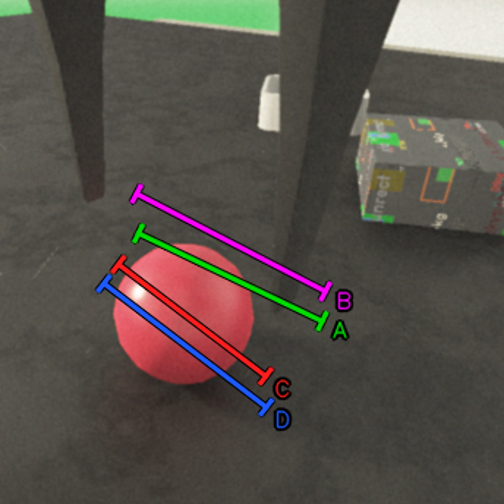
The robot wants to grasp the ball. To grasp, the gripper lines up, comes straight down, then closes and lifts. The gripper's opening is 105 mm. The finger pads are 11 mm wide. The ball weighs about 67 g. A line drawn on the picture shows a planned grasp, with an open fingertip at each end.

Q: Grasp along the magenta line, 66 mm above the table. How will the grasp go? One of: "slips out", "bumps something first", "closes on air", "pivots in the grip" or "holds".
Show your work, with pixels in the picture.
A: Open fingertips: (136, 193) and (325, 291)
Way in: clear.
Between the pads: nothing. They close 7 mm short of it.
Answer: closes on air
